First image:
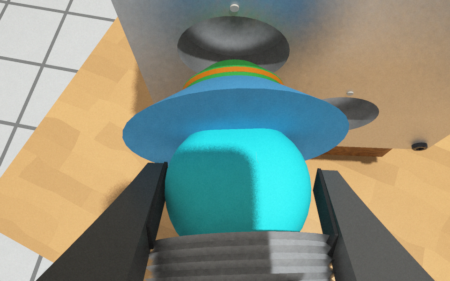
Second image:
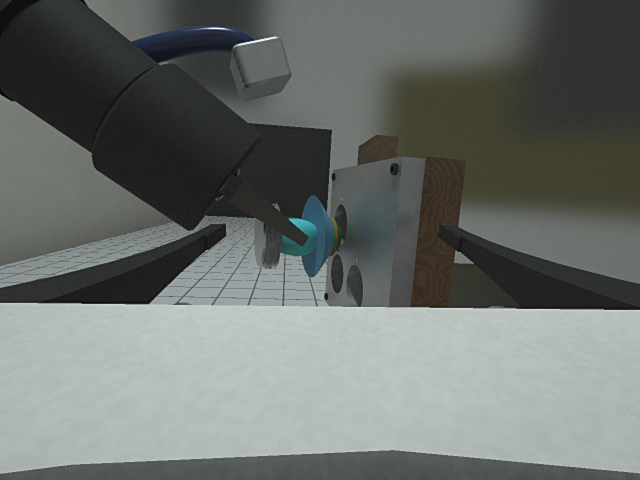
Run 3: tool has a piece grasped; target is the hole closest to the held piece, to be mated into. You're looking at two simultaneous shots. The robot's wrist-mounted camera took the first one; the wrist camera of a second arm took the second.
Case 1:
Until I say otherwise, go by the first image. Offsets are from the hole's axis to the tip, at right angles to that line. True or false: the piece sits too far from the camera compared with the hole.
True
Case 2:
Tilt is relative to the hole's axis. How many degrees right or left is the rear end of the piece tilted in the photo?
4.3° right.
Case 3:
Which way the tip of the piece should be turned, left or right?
It should be turned to the right.
